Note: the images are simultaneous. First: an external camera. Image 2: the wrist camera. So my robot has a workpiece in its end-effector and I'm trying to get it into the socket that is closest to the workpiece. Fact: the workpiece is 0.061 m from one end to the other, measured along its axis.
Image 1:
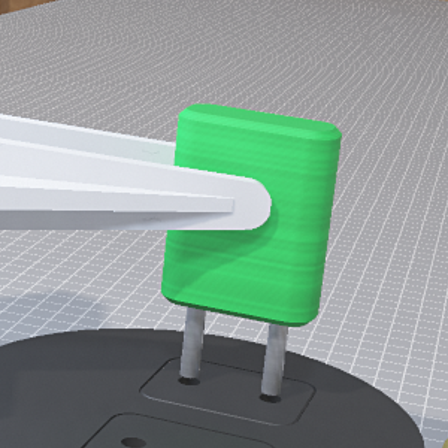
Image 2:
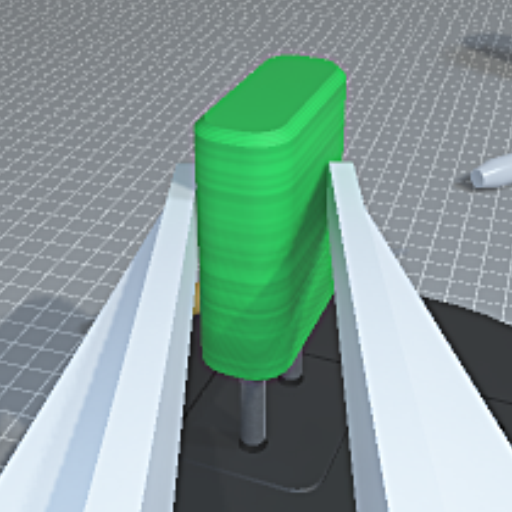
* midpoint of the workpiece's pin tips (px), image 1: [229, 385]
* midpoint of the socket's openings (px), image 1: [229, 389]
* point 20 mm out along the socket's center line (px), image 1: [239, 305]
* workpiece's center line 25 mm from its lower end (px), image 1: [242, 279]
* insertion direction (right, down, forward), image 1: [-0.10, 0.96, 0.24]
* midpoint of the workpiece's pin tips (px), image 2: [272, 404]
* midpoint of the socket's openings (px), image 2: [272, 409]
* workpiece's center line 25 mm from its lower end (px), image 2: [273, 290]
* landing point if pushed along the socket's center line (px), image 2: [272, 409]
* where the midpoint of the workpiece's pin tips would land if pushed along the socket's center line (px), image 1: [229, 389]
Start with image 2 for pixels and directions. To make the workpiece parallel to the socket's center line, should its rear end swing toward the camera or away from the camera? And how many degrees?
0°
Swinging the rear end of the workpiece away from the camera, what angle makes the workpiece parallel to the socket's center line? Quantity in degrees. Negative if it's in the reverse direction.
0
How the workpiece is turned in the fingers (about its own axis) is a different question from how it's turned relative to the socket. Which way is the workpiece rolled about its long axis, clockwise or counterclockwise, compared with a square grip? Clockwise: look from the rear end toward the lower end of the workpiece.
clockwise
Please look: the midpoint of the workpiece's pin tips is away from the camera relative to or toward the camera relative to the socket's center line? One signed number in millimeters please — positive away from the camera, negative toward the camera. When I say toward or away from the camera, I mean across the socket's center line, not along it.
-0.1
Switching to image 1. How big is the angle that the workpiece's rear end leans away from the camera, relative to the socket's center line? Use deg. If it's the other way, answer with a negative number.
0
